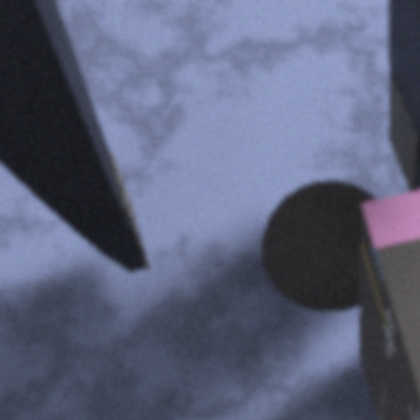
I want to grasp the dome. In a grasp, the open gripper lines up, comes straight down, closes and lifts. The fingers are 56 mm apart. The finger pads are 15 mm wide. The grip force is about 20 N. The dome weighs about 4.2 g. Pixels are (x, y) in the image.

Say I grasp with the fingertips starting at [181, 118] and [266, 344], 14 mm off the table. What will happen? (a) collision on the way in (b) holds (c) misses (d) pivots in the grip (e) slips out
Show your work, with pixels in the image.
Way in: clear.
Between the pads: nothing. They close 7 mm short of it.
Answer: c
